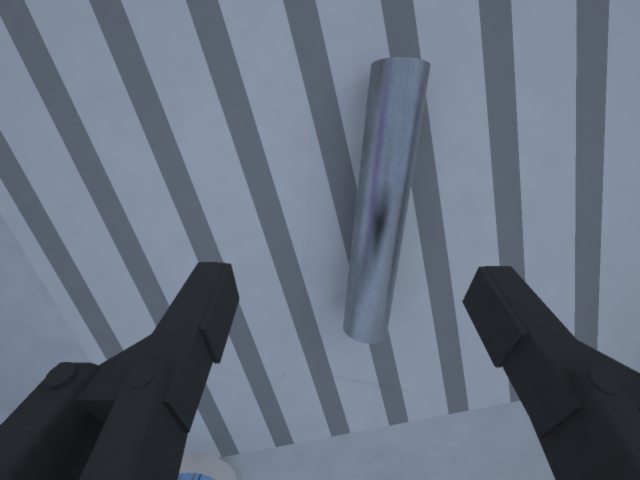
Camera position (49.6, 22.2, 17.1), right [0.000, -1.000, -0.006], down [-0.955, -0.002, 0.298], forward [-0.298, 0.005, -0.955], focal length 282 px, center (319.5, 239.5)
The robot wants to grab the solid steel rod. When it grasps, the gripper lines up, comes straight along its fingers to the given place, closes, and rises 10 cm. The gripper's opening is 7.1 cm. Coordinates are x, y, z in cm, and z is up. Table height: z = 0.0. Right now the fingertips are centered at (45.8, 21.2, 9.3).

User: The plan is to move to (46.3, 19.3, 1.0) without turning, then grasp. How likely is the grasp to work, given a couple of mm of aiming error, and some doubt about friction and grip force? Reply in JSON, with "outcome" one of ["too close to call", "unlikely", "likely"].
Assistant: {"outcome": "likely"}

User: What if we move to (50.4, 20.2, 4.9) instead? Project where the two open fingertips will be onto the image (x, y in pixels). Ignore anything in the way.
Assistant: (283, 130) and (459, 132)

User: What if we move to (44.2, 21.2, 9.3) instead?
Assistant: (240, 326) and (461, 329)

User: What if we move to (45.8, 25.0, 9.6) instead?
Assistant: (104, 286) and (345, 289)

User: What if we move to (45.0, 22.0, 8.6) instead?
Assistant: (220, 293) and (432, 296)

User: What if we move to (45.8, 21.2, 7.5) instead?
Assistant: (250, 261) and (445, 264)

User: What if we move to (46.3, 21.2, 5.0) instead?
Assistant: (263, 229) and (422, 231)

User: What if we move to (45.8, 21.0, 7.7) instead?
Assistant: (253, 262) and (452, 264)

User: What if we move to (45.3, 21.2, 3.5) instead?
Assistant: (270, 240) and (410, 242)
